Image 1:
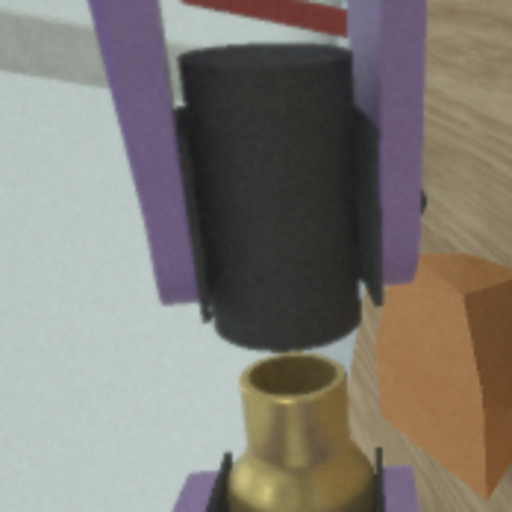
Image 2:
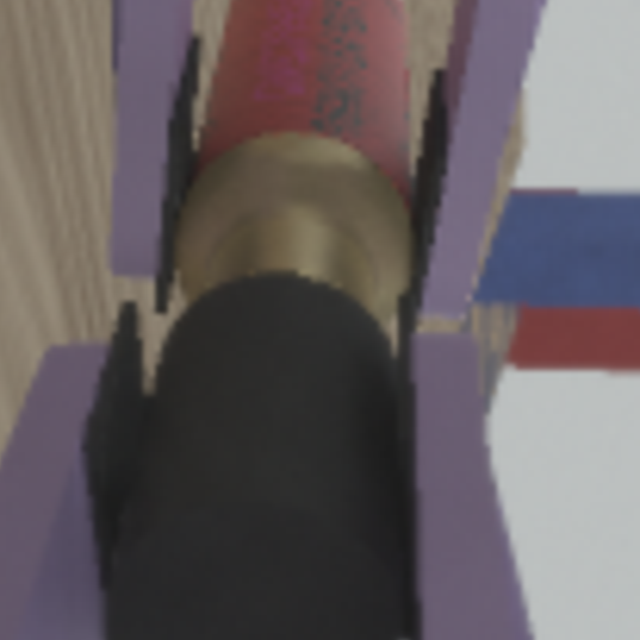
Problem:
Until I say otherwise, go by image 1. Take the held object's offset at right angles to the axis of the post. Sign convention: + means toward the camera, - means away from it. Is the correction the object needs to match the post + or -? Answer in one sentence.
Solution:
The correction is -.
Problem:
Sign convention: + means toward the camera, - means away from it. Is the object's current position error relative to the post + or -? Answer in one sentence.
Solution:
The error is +.
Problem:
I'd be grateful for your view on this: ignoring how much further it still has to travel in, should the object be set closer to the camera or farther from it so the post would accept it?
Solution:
farther
